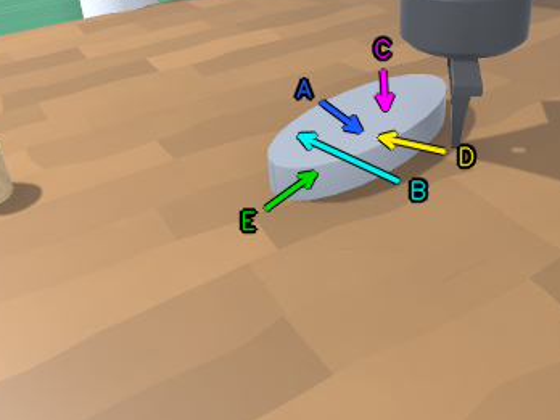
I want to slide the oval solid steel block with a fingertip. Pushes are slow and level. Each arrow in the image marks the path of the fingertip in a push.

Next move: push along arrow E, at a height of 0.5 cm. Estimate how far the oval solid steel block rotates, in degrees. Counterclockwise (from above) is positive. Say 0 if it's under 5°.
0

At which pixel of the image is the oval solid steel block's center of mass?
(364, 129)

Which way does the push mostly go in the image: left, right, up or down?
right

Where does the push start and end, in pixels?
From (266, 208) to (313, 173)
